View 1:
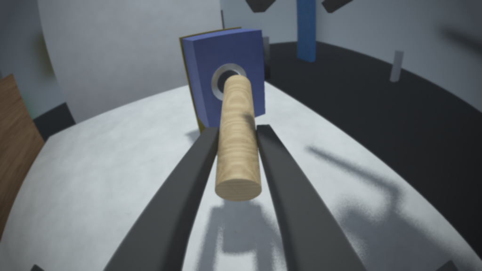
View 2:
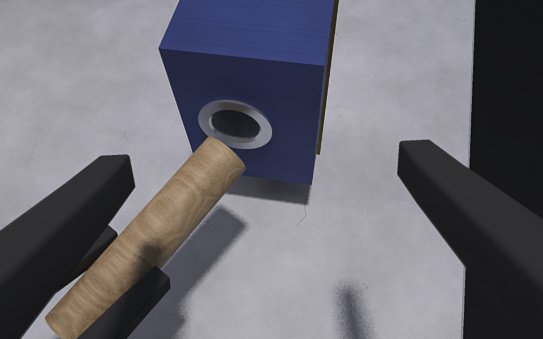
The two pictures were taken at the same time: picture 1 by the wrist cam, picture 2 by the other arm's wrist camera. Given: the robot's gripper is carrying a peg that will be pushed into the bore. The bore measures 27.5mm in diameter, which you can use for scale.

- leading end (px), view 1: (237, 86)
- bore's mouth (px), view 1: (229, 82)
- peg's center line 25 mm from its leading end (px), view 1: (237, 100)
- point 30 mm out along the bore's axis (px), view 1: (243, 91)
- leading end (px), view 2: (226, 153)
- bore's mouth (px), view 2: (235, 127)
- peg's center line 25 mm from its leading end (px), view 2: (195, 189)
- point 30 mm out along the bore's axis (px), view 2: (222, 173)
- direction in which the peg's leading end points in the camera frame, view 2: [0.61, -0.74, 0.27]
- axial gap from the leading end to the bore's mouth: 19 mm
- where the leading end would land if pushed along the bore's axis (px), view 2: (234, 125)
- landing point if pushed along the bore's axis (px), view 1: (229, 81)
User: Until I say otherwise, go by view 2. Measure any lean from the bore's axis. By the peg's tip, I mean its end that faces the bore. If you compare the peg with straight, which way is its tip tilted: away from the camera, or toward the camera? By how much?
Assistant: Toward the camera, 16 degrees
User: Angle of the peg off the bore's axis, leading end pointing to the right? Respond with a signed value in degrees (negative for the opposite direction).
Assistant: +25
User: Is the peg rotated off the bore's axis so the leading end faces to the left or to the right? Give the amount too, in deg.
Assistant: right, 25°
